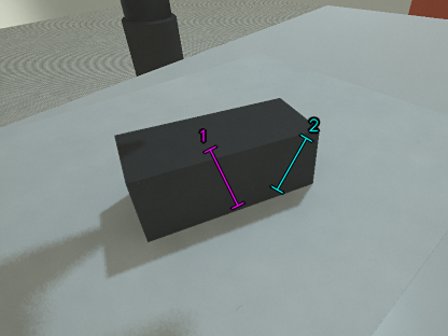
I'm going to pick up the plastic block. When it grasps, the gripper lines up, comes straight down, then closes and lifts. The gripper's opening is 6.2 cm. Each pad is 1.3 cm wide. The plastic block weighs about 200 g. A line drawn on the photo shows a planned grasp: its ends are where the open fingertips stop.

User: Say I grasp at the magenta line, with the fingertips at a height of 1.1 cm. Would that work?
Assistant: Yes.
